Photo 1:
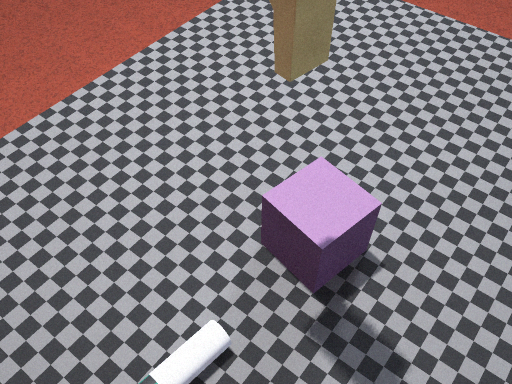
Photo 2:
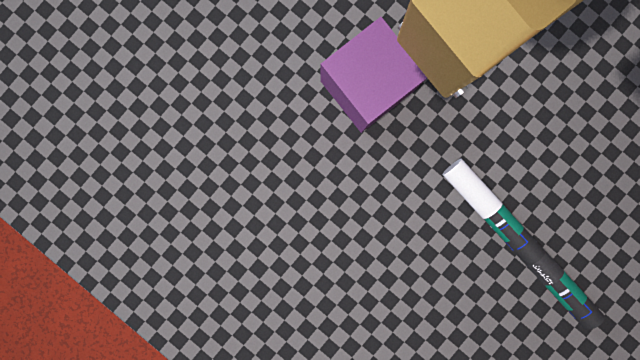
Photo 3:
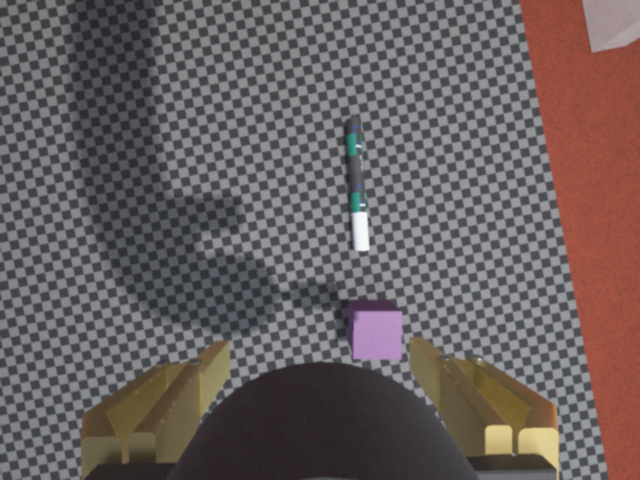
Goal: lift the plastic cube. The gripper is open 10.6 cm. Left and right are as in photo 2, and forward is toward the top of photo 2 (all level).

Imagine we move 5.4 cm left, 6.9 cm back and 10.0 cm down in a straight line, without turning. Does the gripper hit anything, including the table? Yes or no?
No
